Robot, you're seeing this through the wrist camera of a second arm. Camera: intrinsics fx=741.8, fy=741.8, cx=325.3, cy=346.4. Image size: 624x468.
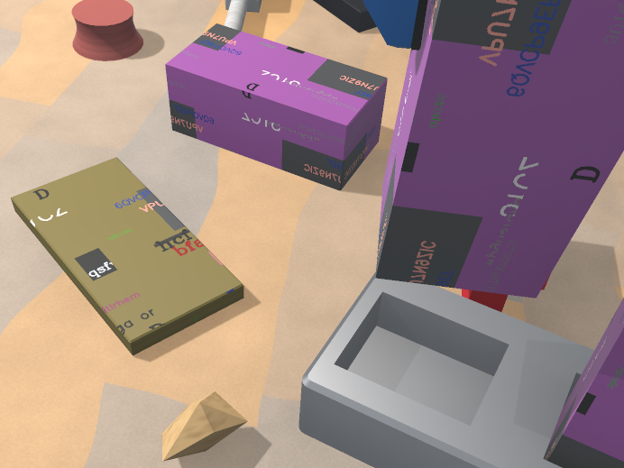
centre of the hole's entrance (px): x=423, y=354
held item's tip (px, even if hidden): x=456, y=238
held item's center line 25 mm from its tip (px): x=479, y=176
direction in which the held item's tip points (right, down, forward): [-0.08, 0.48, 0.87]
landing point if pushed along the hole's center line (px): x=427, y=344
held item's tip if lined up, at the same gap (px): x=451, y=248
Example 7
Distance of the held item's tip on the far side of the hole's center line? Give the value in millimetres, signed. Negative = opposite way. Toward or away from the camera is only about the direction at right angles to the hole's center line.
4
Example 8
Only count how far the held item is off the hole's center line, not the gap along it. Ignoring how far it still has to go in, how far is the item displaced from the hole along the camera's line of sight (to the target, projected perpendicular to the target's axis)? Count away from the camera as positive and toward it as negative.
+4 mm
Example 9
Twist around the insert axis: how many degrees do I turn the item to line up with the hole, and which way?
22.7°, clockwise
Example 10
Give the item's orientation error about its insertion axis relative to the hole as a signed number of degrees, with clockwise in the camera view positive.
-22.7°
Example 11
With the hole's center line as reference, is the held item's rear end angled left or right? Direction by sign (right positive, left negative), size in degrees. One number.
3.4
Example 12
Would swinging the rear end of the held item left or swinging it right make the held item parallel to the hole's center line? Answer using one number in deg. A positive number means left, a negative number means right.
3.4
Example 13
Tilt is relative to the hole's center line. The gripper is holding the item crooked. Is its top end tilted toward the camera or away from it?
toward
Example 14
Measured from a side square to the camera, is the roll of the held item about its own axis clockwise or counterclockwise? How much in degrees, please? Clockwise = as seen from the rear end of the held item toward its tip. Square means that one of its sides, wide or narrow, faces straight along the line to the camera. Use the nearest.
15.4 degrees counterclockwise
